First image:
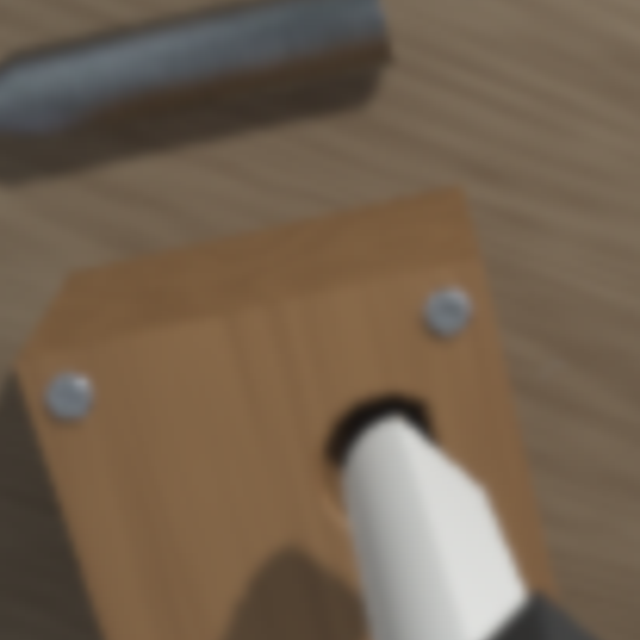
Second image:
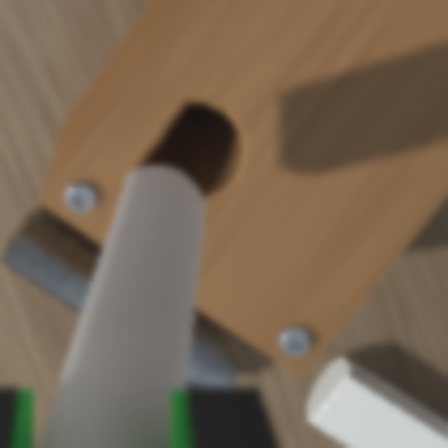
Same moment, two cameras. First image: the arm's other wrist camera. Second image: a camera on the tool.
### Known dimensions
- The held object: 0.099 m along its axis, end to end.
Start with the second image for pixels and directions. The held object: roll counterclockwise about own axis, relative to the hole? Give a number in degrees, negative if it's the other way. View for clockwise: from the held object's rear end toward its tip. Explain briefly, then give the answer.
Across its tip, its midline runs from (120, 211) to (192, 214)
Matched to the hole, that would run from (127, 192) to (185, 233)
So it's rolled about 34° counterclockwise
Answer: 34

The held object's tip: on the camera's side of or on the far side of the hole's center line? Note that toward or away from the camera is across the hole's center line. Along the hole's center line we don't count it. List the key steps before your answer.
The second image: tip at (156, 212), hole at (191, 152)
The first image: tip at (412, 482), hole at (392, 468)
Let g be the gap along the axis, d the offset away from the second image's camera, and s the offset to the right in the second image
s ≈ -5.9 mm
In the second image it looks 9.7 mm out along the axis: 0.31 g + 0.95 d + 0.04 s = 9.7
In the first image it looks 1.6 mm out along the axis: 0.31 g - 0.66 d + 0.68 s = 1.6
Solving: g = 23.8 mm, d = 2.7 mm
Answer: Far side
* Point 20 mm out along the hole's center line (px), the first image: (395, 521)
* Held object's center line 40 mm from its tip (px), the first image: (451, 607)
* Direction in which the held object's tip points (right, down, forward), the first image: [-0.16, -0.38, 0.91]
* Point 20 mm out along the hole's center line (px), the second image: (192, 189)
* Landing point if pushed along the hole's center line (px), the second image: (158, 165)
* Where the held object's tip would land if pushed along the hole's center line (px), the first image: (408, 422)

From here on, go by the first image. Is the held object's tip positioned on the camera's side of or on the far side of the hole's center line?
Camera's side

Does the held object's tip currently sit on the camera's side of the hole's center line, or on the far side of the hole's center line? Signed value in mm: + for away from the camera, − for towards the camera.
-6.0
